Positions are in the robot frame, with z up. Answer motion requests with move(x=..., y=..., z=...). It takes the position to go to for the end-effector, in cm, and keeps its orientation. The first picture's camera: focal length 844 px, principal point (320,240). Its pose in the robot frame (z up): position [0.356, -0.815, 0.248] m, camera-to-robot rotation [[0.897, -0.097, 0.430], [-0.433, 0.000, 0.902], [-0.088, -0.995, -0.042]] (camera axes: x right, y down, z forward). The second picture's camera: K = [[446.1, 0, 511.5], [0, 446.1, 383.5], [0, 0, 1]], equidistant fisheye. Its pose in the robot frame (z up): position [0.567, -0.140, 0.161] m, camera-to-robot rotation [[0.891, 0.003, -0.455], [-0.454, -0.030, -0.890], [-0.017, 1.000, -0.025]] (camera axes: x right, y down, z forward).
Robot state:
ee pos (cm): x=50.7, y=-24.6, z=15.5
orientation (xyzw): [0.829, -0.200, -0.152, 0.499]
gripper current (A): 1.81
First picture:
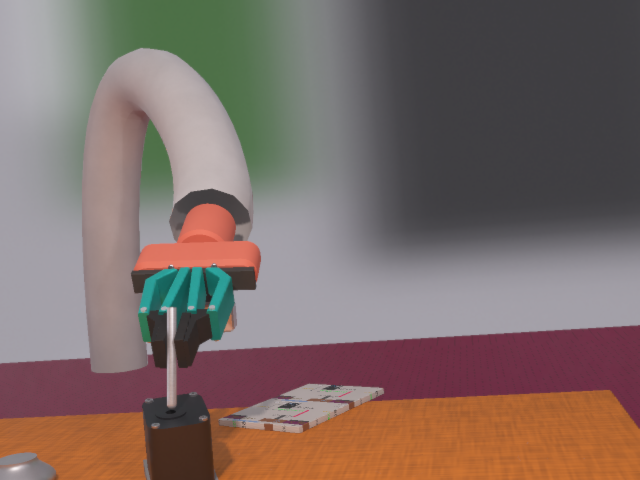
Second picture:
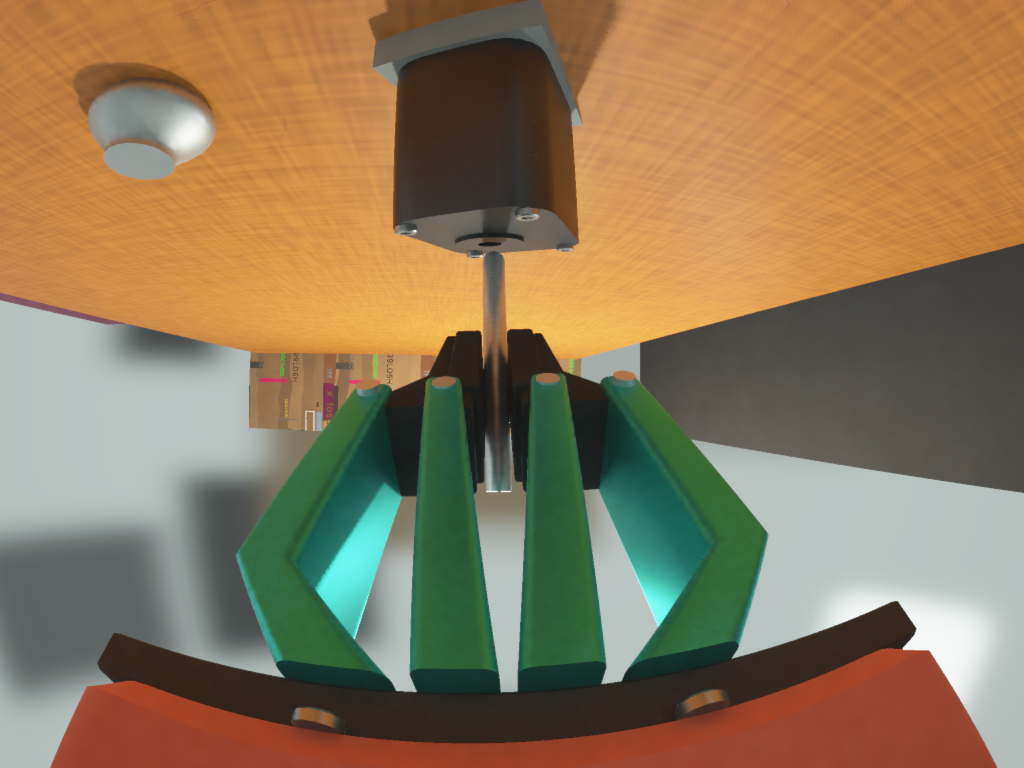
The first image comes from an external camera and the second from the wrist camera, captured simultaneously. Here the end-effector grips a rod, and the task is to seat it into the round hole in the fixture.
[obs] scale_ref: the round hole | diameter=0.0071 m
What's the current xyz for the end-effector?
x=50.7, y=-24.6, z=15.5

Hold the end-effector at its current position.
move(x=50.7, y=-24.6, z=15.5)
